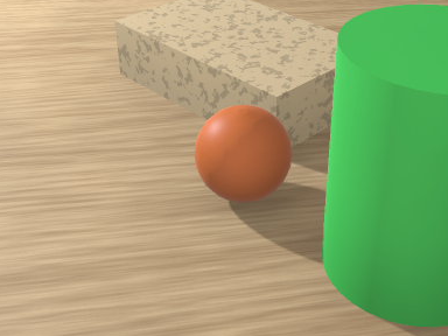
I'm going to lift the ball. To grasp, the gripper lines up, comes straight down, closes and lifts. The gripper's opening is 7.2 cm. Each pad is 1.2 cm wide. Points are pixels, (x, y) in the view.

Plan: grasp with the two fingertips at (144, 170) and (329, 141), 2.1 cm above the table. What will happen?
It's held firmly, and lifts cleanly.
